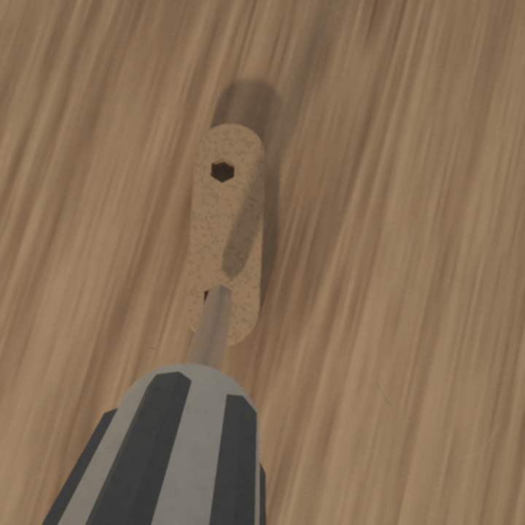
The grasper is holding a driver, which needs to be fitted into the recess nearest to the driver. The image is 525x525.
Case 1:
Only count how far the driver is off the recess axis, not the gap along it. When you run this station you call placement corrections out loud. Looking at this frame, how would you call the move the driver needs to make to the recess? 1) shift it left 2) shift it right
1

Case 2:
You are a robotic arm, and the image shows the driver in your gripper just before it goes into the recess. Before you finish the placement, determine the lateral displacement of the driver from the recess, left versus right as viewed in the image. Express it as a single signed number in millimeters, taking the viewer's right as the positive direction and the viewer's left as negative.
+2.0 mm

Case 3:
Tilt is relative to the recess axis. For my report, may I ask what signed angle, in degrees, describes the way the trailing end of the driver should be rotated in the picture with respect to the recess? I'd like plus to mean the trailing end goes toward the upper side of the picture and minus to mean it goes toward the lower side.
+21°
